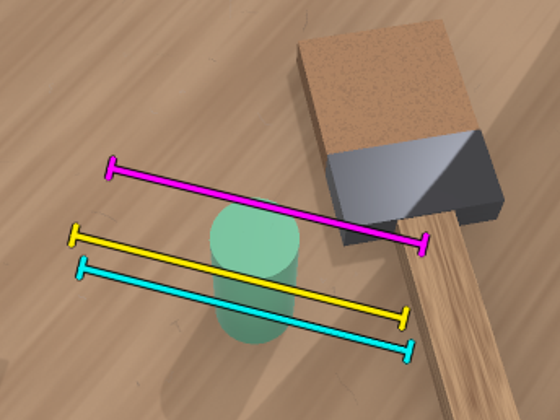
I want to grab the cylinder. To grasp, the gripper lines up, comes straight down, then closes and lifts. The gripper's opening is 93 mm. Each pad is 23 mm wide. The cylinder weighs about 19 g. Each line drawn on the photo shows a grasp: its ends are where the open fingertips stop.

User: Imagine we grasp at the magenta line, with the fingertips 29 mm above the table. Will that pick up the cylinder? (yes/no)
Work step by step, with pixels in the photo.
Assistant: Open fingertips: (110, 168) and (423, 244)
Way in: clear.
The fingers overlap it by 19 mm from their tips.
They meet a corner or a slope.
That's too steep for friction to hold.
Answer: no
